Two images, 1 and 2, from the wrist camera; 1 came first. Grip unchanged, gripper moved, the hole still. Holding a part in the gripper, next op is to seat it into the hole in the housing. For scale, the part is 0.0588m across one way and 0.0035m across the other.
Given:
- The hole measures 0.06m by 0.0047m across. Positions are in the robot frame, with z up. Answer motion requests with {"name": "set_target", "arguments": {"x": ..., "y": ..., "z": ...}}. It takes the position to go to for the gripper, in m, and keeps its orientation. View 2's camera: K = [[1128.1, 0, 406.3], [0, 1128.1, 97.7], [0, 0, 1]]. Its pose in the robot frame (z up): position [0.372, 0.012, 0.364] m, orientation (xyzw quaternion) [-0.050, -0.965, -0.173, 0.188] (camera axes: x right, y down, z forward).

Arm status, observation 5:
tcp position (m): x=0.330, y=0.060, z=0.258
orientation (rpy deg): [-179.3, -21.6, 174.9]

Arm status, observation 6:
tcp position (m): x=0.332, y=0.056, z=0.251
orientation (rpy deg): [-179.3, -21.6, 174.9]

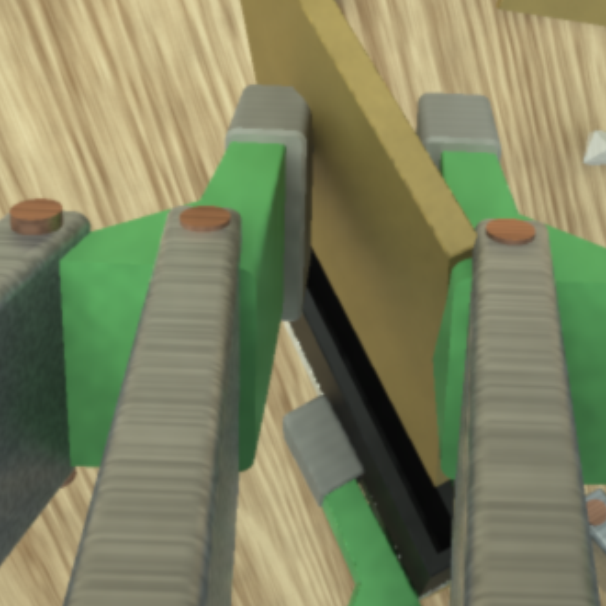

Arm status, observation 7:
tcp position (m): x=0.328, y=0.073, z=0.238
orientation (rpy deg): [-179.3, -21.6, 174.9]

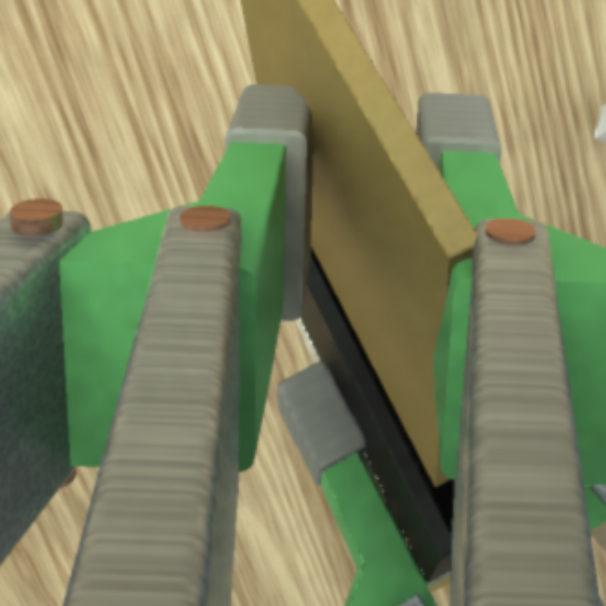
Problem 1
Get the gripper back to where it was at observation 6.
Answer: {"name": "set_target", "arguments": {"x": 0.332, "y": 0.056, "z": 0.251}}
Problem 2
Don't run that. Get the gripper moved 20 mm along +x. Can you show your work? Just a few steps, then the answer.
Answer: Now at x=0.328, y=0.073, z=0.238
Move by x=0.020, y=0.000, z=0.000
x: 0.328 + 0.020 = 0.348
y: 0.073 + 0.000 = 0.073
z: 0.238 + 0.000 = 0.238
So: {"name": "set_target", "arguments": {"x": 0.348, "y": 0.073, "z": 0.238}}
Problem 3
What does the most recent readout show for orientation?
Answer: [-179.3, -21.6, 174.9]
